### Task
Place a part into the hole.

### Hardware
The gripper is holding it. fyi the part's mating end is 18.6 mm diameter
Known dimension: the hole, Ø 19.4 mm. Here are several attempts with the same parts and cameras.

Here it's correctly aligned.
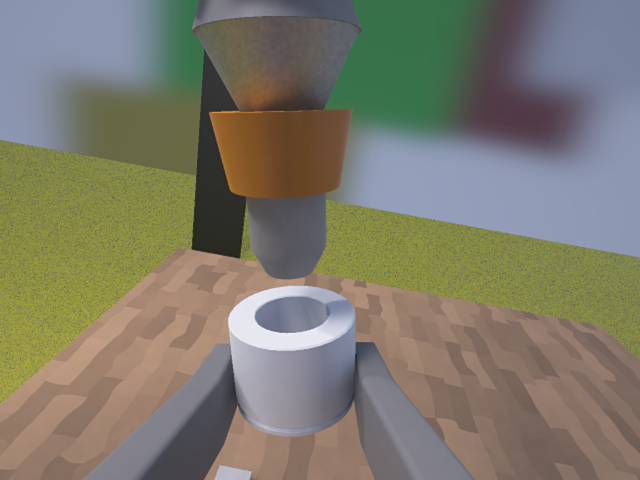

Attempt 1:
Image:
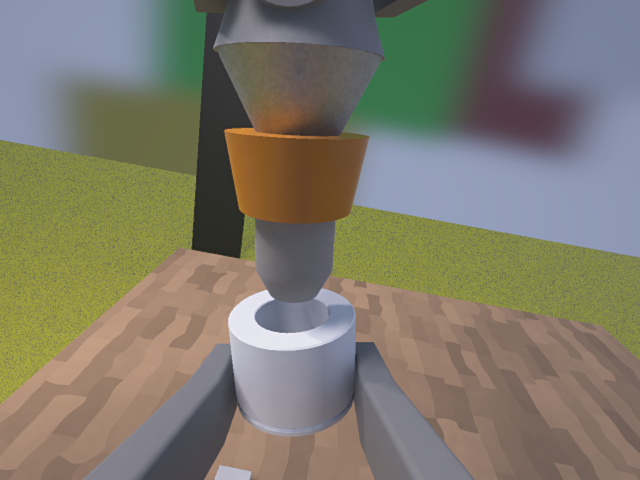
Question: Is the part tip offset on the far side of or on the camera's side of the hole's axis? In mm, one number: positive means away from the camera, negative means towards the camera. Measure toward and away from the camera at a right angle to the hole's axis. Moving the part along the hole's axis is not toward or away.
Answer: -3.4
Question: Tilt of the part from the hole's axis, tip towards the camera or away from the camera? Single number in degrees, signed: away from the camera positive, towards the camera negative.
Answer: 0
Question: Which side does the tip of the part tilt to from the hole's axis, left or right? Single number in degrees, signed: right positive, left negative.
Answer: -4
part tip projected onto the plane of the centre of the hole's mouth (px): (294, 318)

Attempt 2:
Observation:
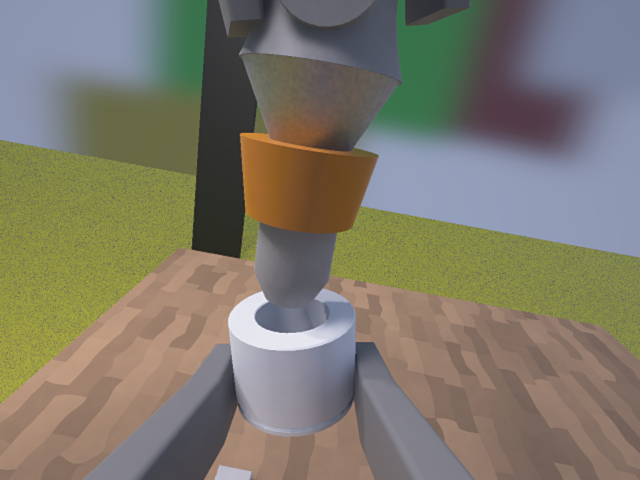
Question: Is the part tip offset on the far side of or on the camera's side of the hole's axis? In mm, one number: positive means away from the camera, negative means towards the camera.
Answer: -1.9
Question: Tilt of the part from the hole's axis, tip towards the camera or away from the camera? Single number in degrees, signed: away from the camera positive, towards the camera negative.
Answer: -1
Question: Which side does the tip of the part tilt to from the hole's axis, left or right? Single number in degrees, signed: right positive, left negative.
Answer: -10
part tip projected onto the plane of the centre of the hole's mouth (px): (289, 316)

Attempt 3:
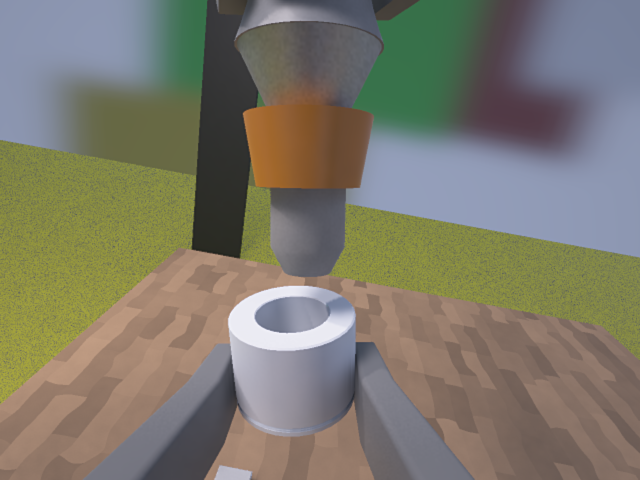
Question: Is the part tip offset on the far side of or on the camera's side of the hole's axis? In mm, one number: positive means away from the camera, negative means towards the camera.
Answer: 0.9
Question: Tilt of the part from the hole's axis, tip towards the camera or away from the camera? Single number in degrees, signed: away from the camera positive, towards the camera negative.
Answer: -10
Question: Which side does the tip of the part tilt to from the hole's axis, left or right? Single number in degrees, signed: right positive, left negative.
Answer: -3
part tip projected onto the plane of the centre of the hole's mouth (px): (308, 309)
